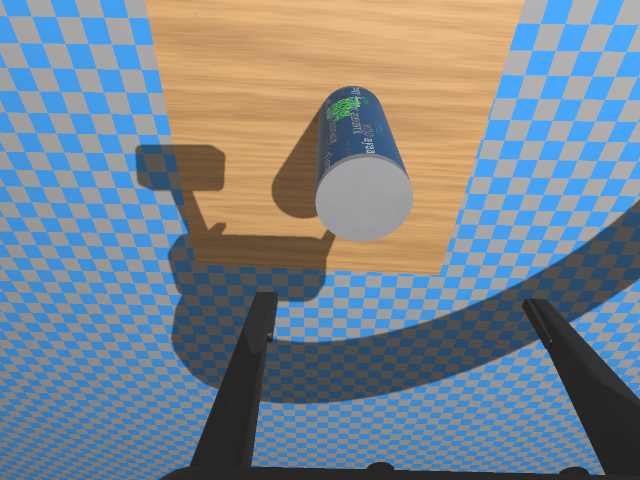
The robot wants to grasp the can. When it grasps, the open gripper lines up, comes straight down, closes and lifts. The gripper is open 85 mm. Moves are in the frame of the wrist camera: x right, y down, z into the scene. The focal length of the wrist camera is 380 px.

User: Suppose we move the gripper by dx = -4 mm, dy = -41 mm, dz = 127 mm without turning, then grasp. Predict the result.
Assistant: It slips out as the fingers close.

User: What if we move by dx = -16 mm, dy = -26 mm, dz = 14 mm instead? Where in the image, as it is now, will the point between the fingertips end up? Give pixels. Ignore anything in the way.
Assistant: (350, 224)

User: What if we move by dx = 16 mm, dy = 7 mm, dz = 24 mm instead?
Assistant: (427, 306)
